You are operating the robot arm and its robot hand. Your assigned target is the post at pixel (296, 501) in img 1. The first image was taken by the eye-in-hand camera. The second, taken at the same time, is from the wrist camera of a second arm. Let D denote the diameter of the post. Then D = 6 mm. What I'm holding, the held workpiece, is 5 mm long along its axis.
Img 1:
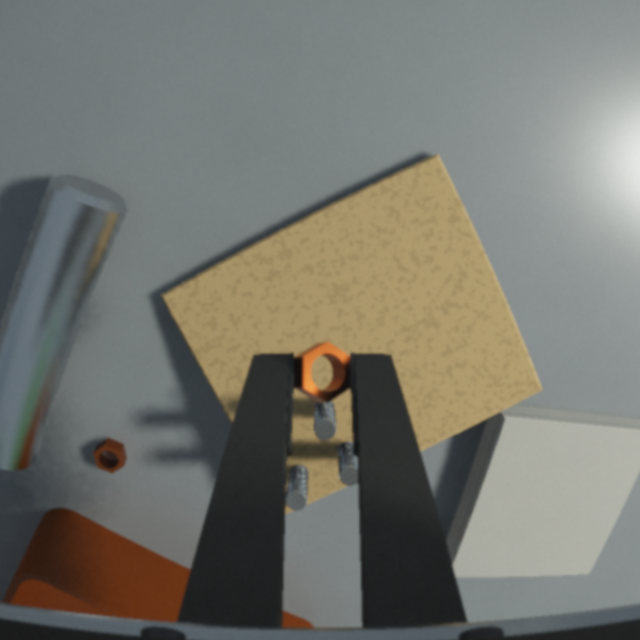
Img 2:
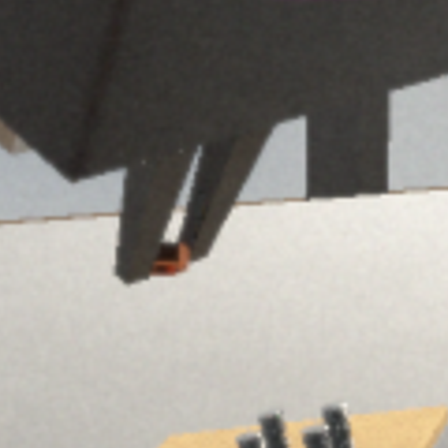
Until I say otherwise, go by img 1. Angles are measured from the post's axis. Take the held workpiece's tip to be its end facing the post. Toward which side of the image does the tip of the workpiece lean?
Left
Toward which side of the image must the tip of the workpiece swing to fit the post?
Right
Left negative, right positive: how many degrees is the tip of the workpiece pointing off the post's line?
-24°
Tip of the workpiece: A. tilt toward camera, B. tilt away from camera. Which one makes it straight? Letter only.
A
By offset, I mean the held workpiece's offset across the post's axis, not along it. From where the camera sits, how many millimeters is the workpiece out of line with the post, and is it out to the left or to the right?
2.0 mm, to the right
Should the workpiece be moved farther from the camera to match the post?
Yes
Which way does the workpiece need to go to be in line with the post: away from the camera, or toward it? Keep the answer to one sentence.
It needs to go away from the camera.
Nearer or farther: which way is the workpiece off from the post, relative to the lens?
Nearer
